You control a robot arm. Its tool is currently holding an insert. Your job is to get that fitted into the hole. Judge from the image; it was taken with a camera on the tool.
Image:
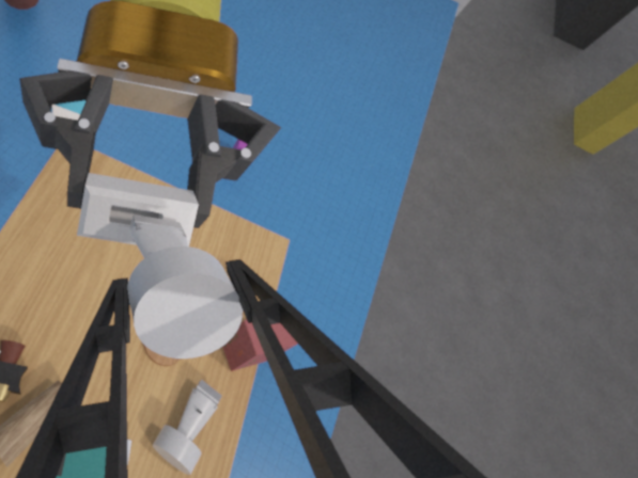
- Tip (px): (154, 224)
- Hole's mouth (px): (135, 218)
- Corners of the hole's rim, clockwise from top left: (111, 206), (162, 214), (158, 230), (108, 222)
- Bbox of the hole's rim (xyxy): [108, 206, 162, 230]
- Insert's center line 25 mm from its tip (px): (166, 257)
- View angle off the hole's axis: 22°
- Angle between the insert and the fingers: 9°
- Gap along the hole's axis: 3 mm
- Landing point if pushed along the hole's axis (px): (154, 221)
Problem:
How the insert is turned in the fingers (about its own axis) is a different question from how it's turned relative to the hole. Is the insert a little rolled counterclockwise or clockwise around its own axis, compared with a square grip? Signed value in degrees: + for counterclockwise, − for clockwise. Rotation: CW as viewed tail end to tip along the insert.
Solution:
-23
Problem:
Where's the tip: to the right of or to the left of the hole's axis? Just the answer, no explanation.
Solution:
Right
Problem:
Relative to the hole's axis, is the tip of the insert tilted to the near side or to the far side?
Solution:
Near side
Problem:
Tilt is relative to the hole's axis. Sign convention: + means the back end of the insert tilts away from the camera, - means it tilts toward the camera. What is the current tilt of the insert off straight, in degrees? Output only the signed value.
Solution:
+6
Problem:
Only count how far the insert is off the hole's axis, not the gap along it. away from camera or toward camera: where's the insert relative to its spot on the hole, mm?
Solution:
away from camera, 2 mm
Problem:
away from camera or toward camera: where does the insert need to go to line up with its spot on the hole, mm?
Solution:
toward camera, 2 mm
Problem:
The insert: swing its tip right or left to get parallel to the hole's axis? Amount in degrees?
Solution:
6° right
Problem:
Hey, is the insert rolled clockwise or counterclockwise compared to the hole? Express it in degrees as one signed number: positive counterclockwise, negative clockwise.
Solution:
-3
